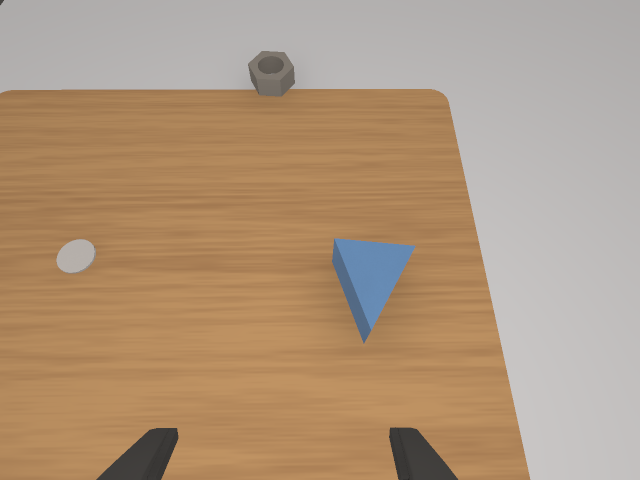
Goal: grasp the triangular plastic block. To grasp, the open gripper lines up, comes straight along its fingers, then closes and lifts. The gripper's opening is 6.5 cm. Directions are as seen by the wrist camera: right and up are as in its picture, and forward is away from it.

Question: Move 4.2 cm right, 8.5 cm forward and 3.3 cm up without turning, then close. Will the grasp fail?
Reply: Yes.
